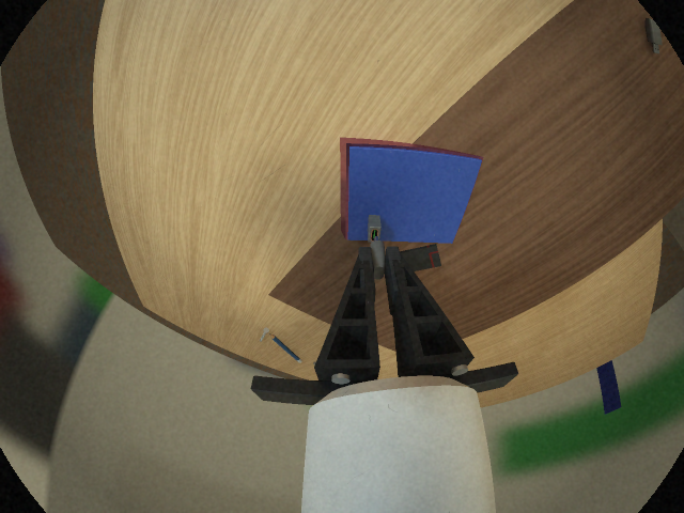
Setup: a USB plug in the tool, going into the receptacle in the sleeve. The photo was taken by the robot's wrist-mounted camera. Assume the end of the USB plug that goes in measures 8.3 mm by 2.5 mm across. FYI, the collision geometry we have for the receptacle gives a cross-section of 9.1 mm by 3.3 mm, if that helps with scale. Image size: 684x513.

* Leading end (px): x=376, y=241
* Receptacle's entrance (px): x=374, y=235
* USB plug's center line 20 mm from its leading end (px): x=378, y=267
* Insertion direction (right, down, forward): [0.03, -0.73, 0.68]
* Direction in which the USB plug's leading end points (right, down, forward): [0.03, -0.73, 0.68]
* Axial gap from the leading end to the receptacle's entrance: 6 mm
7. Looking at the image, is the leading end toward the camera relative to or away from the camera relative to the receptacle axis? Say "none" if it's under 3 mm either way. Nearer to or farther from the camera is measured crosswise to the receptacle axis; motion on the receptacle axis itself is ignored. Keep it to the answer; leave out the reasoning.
none
